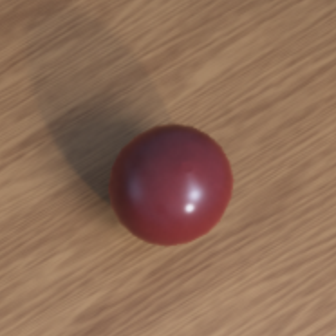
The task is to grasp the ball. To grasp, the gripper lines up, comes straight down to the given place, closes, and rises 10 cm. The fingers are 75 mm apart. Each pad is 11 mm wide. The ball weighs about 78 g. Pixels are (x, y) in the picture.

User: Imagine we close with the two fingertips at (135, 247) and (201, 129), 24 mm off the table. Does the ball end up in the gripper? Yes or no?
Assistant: Yes
